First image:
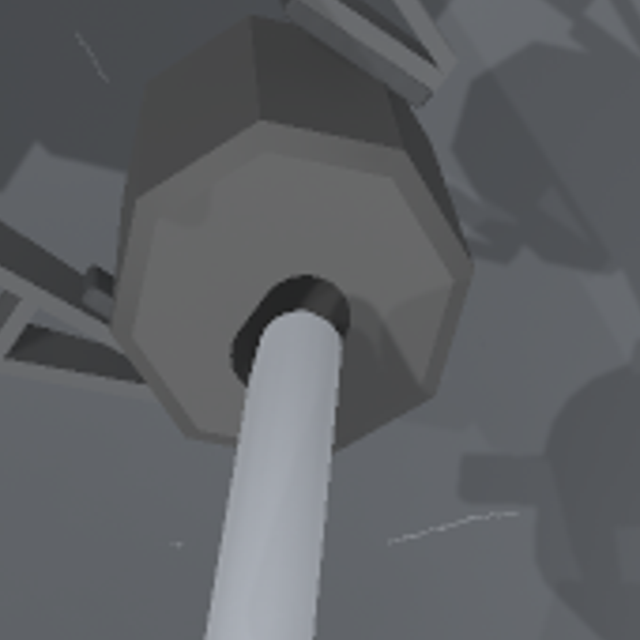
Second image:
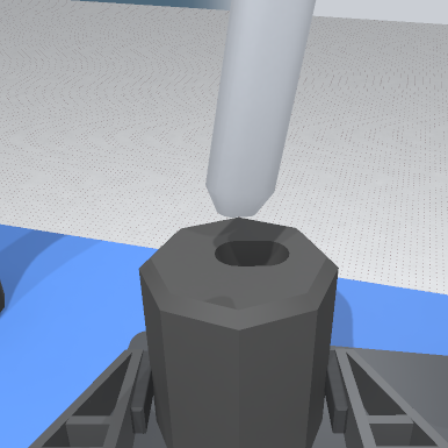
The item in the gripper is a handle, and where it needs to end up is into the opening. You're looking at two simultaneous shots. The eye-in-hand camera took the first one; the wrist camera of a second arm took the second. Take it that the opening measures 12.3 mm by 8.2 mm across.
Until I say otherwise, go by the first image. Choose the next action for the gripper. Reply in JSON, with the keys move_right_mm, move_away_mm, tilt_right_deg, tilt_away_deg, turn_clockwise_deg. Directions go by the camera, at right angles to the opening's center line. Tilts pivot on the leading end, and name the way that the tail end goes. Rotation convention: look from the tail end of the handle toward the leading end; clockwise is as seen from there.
{"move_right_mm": -0.6, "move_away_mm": 2.9, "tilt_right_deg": 7, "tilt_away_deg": -6, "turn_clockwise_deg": 22}
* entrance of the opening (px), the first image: (290, 337)
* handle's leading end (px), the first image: (297, 344)
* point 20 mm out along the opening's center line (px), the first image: (301, 436)
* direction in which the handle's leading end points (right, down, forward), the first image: [0.12, -0.63, 0.77]
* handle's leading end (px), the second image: (236, 210)
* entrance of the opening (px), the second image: (251, 252)
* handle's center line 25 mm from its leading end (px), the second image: (266, 40)
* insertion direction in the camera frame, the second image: [0.01, 0.84, 0.55]
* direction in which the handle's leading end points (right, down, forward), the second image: [-0.16, 0.81, 0.56]
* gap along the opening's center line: 8.5 mm
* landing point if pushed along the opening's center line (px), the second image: (236, 257)
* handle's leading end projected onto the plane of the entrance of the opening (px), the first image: (292, 305)

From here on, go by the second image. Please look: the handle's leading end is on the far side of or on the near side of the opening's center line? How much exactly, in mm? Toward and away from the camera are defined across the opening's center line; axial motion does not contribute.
near side, 1.6 mm
